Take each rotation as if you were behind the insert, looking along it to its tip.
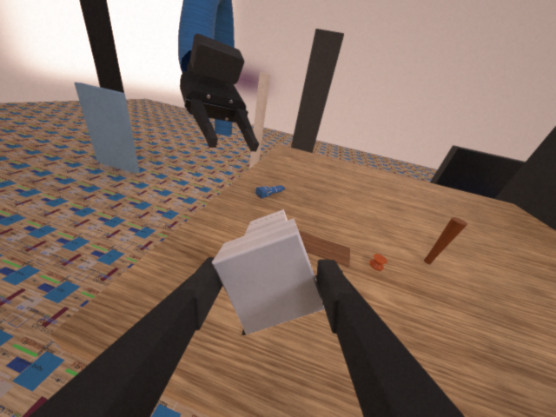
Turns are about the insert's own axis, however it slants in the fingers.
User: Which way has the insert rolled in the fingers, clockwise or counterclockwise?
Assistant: Counterclockwise

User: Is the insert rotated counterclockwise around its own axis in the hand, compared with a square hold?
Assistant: Yes
